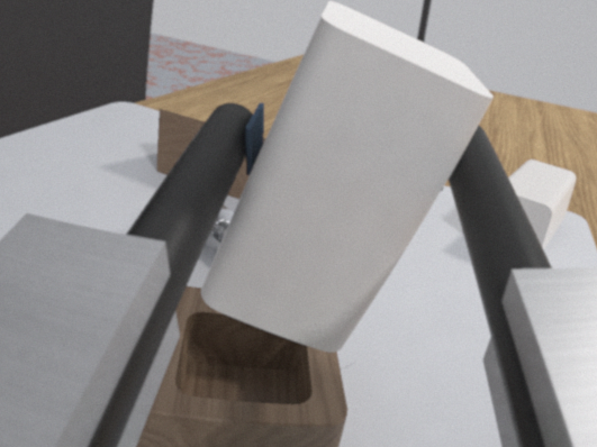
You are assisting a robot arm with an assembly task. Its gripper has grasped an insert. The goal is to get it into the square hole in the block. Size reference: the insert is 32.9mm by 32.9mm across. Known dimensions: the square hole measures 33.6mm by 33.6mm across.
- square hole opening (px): [244, 355]
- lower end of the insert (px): [280, 285]
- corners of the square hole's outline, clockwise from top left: [188, 309], [304, 320], [314, 405], [172, 393]
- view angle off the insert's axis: 53 degrees
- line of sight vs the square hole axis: 46 degrees
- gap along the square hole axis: 2.67 cm
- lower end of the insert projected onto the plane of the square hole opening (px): [271, 364]
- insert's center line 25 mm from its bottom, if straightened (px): [292, 192]
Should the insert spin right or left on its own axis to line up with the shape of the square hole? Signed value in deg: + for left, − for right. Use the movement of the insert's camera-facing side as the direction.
-8
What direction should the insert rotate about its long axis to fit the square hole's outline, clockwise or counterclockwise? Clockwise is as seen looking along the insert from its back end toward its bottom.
counterclockwise
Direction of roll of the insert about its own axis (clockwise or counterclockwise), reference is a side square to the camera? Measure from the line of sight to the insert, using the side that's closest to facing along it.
counterclockwise
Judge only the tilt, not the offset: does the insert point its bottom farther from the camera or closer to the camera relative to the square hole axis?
farther
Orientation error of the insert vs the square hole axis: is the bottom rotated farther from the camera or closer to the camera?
farther
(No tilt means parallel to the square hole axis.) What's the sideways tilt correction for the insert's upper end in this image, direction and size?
Left, 16°
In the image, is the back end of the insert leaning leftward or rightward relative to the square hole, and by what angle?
Rightward, 16°
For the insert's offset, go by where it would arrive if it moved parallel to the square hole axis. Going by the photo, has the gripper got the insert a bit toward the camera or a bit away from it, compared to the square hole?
A bit toward the camera, 2.4 mm.
